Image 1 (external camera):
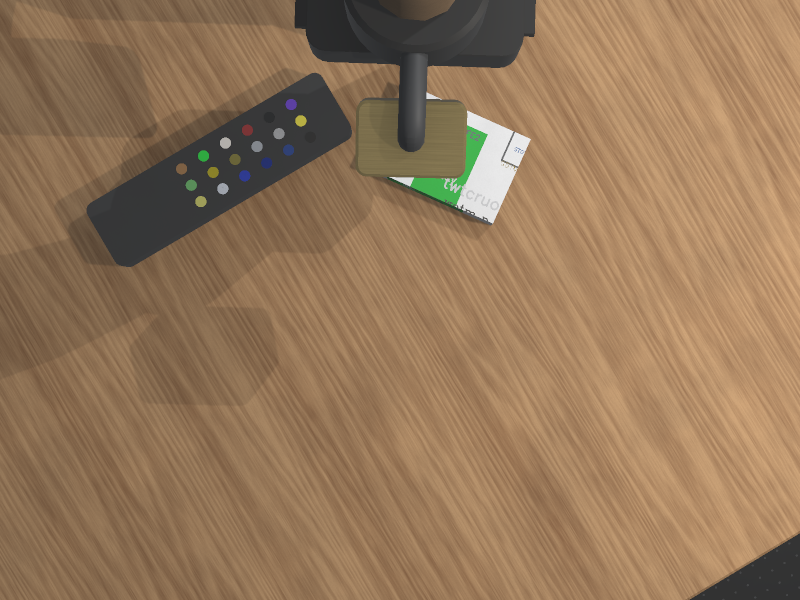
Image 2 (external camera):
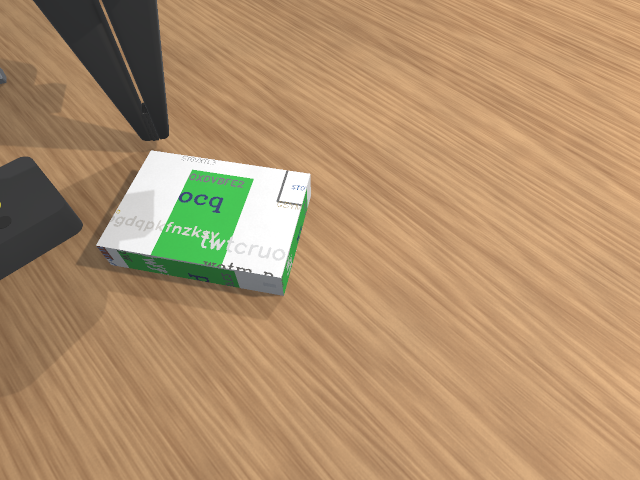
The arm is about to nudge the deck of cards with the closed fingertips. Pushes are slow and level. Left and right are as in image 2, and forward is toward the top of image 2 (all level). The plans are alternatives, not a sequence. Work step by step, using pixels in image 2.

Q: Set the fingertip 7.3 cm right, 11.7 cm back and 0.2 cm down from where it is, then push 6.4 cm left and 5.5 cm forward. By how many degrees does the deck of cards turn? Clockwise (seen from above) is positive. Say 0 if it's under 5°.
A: Center of mass: [213, 218]
Path: [278, 344] to [148, 230]
Looking along the push, its line passes 2.4 cm left of the center of mass.
Pushing on the left turns it clockwise.
Answer: 19

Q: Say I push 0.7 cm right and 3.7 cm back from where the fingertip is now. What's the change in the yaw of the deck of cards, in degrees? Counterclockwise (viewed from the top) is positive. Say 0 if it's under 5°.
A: Center of mass: [213, 218]
Path: [156, 135] to [155, 187]
Looking along the push, its line passes 2.7 cm right of the center of mass.
Pushing on the right turns it counterclockwise.
Answer: 12

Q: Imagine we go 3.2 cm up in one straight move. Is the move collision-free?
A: Path of the gripper's tip: [156, 135] to [135, 85]
Height above the table: 0.9 cm to 4.1 cm
Nothing is in the way.
Answer: Yes
